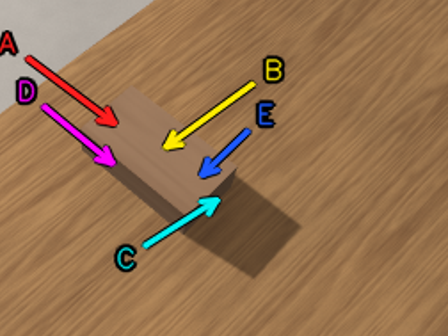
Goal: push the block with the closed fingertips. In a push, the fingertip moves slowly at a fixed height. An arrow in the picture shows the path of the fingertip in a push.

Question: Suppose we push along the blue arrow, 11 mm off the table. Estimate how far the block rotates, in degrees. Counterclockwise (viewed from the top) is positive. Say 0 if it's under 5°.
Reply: -23
